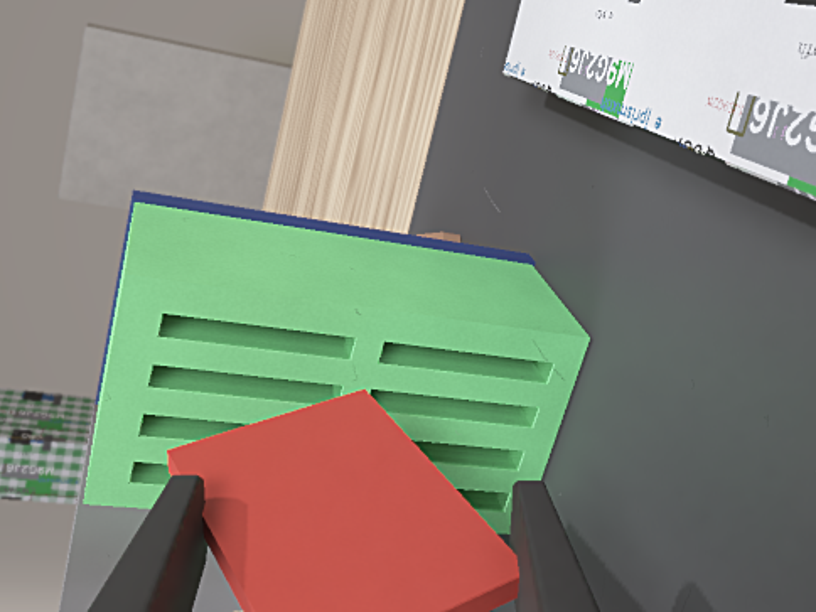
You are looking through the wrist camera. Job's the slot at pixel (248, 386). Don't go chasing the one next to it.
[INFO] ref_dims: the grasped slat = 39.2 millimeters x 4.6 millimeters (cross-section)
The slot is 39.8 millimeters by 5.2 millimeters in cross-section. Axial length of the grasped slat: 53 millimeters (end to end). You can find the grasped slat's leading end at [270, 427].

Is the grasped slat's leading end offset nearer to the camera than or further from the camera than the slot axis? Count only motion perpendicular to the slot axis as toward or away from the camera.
Nearer
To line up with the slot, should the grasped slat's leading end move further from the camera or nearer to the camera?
Further
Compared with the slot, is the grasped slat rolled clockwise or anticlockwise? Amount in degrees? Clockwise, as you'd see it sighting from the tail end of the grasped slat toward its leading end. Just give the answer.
14 degrees anticlockwise
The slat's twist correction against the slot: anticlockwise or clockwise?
The twist correction is clockwise.
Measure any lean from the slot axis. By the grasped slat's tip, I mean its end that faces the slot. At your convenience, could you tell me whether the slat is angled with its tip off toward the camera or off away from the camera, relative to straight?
Toward
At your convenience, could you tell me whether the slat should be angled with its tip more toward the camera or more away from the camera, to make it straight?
Away
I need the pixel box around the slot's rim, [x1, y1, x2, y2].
[149, 365, 342, 407]
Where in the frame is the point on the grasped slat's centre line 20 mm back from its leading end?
[318, 493]
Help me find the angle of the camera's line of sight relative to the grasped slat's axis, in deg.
43
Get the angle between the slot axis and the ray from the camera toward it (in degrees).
32
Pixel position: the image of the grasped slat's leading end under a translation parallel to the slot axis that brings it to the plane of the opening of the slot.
[261, 362]
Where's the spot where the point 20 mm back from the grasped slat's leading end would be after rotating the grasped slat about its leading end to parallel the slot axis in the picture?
[280, 496]
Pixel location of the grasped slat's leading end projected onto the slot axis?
[255, 454]
